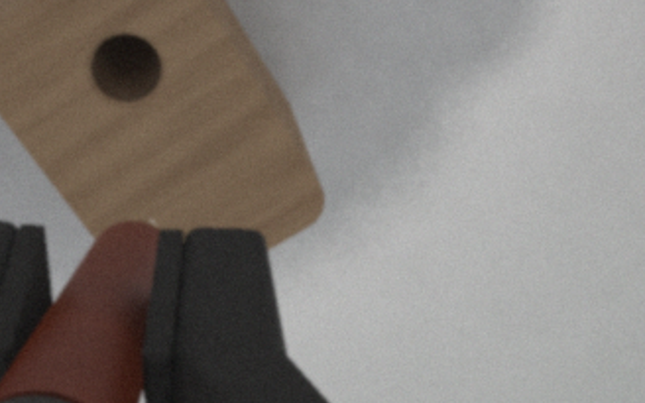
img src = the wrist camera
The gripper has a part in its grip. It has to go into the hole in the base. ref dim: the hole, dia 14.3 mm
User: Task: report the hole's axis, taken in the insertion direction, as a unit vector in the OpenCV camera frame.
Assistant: [-0.12, -0.44, 0.89]

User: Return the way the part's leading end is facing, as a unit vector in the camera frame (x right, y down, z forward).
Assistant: [-0.03, -0.22, 0.97]

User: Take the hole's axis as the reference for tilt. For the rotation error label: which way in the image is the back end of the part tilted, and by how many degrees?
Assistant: Left, 6°

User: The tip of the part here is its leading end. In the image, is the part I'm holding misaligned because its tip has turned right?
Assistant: Yes

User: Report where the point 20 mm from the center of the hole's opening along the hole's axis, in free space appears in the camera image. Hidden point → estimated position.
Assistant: (125, 101)

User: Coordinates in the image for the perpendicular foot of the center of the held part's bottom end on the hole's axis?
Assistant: (120, 227)

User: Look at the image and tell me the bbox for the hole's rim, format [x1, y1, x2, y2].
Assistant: [90, 35, 162, 103]

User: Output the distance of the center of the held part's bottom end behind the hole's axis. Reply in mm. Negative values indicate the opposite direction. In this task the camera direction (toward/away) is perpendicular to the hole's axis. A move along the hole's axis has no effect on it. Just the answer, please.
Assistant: -1

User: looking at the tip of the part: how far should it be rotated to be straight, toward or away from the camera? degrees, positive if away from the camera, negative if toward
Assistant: -13°

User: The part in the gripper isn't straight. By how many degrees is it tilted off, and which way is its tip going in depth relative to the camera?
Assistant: 13°, tip away from the camera

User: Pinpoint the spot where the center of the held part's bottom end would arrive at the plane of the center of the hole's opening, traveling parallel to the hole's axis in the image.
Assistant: (148, 68)

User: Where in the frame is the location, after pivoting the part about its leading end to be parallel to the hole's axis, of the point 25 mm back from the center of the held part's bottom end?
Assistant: (153, 310)

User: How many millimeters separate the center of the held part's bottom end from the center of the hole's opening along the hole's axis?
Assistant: 76 mm

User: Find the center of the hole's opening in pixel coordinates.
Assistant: (126, 70)

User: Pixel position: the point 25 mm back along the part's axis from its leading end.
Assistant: (132, 265)
